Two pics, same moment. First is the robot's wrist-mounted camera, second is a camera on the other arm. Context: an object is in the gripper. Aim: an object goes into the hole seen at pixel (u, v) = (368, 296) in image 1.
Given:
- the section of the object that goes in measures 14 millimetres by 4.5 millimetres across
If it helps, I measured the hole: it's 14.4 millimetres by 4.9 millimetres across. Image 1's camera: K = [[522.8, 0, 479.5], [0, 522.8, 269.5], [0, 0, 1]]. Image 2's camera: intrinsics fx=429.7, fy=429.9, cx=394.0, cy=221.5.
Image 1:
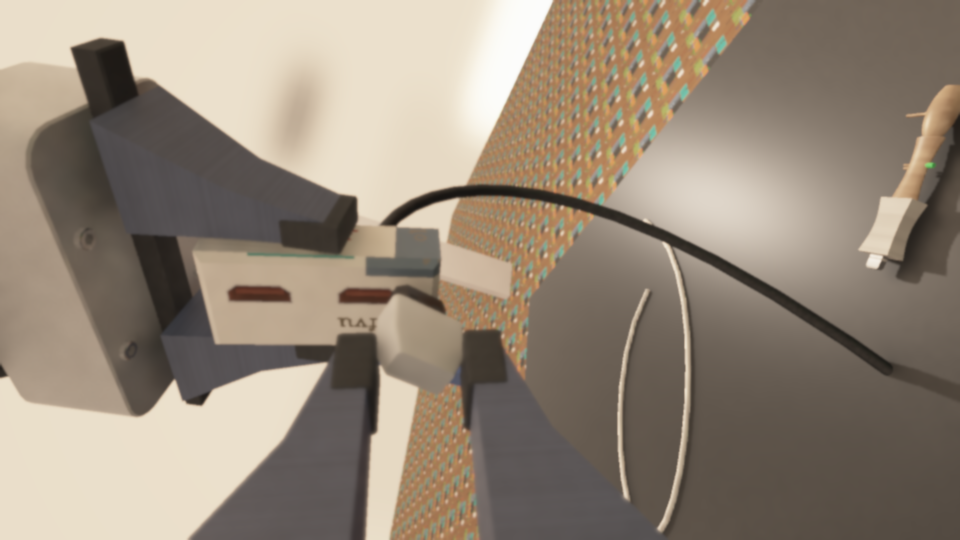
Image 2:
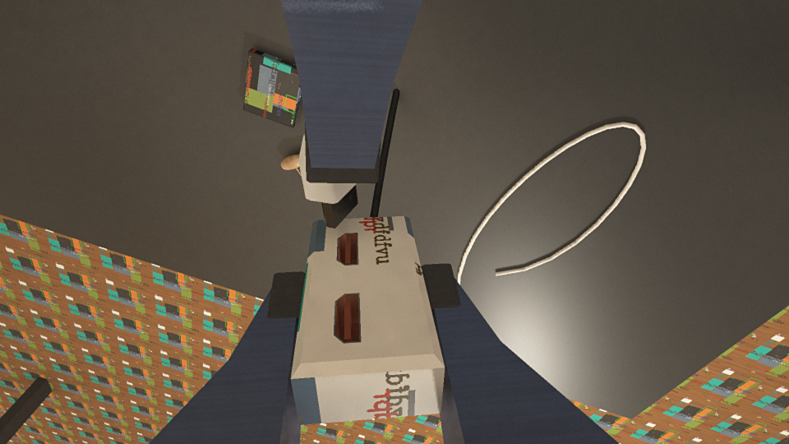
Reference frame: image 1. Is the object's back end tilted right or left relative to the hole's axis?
Left
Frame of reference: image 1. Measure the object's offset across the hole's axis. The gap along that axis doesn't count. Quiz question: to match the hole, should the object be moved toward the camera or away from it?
Away from it
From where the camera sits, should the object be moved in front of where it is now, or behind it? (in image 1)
behind
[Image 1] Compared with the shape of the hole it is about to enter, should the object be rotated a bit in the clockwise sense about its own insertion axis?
No
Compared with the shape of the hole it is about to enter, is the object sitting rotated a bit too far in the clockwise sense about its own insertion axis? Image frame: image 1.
Yes
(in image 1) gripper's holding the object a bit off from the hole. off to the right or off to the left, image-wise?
to the right
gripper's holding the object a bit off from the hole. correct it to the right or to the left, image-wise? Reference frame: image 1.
to the left
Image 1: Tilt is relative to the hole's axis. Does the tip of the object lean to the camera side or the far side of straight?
It leans to the far side, by 3°.
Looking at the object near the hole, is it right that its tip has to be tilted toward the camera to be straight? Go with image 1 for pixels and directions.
Yes
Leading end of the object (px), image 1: [420, 298]
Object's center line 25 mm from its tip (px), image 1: [419, 370]
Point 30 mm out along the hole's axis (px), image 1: [358, 389]
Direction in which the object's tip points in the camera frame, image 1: [-0.09, -0.54, 0.84]
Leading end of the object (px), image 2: [340, 215]
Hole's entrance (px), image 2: [347, 248]
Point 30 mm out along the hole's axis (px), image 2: [340, 140]
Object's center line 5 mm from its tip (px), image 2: [338, 199]
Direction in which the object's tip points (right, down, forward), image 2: [0.06, 0.84, 0.54]
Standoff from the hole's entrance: 3.0 mm
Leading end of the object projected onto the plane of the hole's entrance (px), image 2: [341, 224]
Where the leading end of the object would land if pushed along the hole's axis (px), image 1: [420, 291]
